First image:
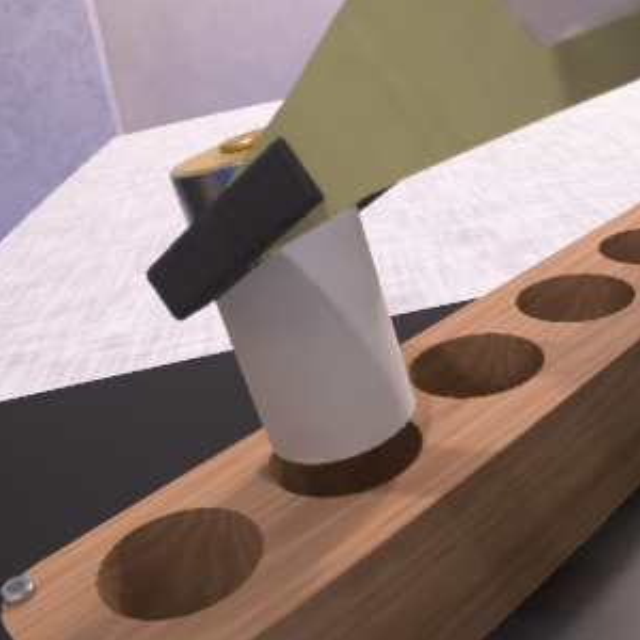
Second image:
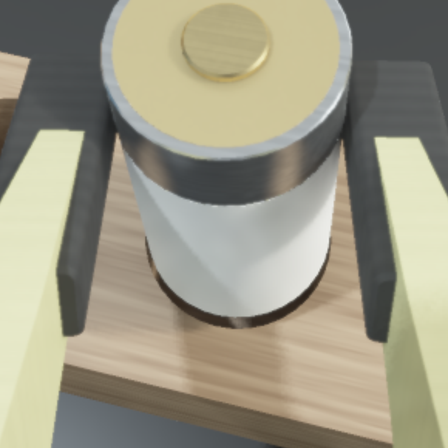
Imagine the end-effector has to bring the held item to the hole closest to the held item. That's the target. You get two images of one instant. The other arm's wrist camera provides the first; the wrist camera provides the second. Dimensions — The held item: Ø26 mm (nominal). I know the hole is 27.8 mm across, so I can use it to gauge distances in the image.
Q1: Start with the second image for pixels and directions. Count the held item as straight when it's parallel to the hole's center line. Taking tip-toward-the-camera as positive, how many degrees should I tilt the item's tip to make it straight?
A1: -5 degrees
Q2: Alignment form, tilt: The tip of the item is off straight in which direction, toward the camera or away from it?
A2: The tip is off straight by 5° toward the camera.
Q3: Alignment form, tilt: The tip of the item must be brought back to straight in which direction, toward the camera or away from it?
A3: The tip must be brought back 5° away from the camera.
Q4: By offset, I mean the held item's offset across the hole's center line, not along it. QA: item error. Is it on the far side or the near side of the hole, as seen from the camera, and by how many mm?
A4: Near side, 1 mm
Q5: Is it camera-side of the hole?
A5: Yes.
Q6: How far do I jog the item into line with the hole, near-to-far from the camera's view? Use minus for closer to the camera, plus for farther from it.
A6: +1 mm
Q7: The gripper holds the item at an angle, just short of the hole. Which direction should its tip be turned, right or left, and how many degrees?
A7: Left, 3 degrees
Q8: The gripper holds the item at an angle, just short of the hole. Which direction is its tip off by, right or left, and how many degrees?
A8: Right, 3 degrees
